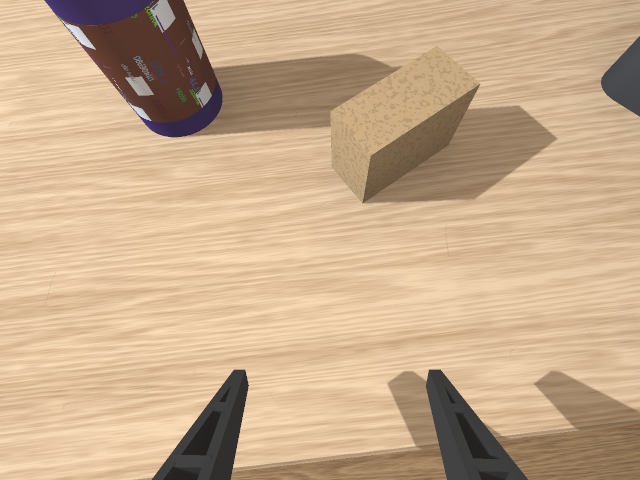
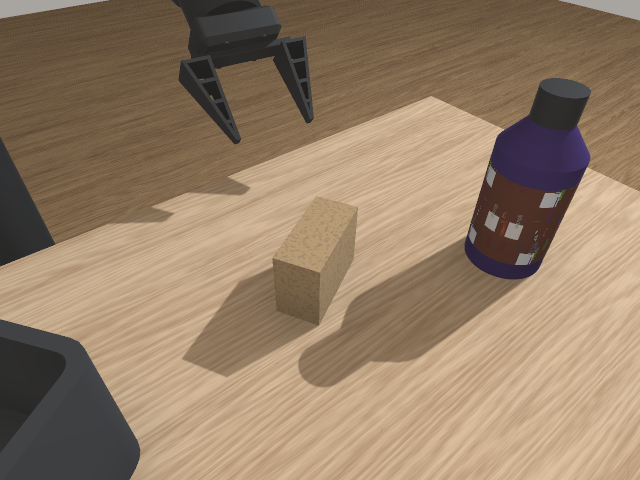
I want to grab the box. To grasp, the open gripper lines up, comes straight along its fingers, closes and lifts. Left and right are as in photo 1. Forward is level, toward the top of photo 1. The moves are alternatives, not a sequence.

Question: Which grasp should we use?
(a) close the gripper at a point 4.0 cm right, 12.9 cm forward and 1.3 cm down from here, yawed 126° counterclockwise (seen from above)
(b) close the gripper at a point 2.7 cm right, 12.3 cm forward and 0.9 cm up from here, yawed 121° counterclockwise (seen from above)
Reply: (a)
